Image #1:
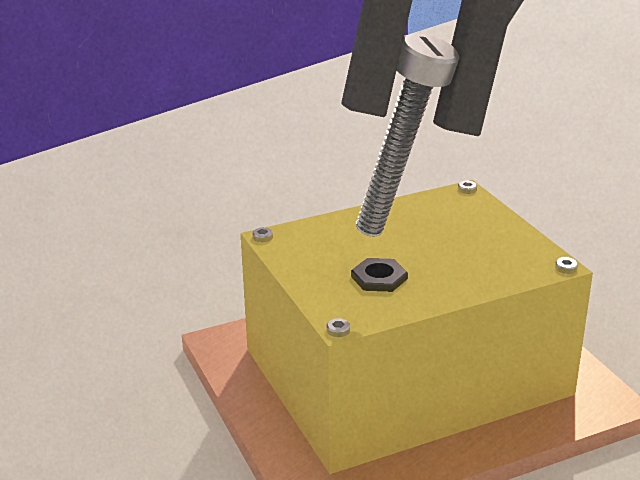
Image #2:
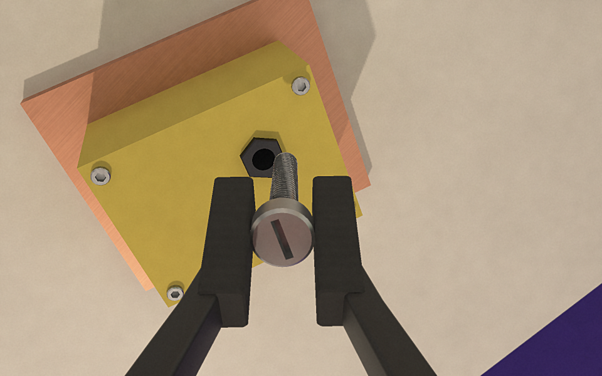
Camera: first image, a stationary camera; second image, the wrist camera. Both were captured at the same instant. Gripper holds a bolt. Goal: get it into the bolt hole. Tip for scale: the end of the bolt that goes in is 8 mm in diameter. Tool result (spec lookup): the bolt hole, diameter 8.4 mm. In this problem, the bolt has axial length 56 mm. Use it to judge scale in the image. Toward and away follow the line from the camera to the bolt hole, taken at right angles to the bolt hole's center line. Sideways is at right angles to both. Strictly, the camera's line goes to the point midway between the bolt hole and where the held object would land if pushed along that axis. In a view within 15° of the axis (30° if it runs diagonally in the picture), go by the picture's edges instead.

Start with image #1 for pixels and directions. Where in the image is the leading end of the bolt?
(368, 229)
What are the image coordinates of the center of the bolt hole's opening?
(379, 270)
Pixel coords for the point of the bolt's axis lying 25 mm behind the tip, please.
(394, 153)
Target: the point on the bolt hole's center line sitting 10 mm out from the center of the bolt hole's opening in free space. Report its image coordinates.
(379, 240)
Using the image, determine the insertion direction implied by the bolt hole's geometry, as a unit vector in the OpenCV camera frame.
[0.02, 0.86, 0.51]
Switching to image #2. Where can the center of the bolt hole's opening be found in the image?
(263, 159)
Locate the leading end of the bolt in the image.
(285, 163)
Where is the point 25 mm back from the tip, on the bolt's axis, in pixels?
(284, 190)
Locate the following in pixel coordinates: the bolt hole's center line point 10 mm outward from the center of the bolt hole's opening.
(269, 170)
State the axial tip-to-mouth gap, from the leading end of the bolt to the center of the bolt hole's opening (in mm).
17 mm
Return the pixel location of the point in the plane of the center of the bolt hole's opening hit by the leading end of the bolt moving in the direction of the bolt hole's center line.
(273, 144)
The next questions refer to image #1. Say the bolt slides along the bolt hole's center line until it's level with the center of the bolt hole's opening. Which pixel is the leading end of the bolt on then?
(368, 280)
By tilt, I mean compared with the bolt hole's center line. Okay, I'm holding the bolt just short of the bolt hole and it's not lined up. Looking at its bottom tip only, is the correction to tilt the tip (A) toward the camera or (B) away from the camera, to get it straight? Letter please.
A
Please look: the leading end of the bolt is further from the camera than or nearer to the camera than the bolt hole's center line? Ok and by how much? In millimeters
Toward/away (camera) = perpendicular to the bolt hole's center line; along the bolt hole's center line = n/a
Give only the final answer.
Nearer, 6 mm
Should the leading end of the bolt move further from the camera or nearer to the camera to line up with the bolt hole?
Further
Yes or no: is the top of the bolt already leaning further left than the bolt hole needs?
no
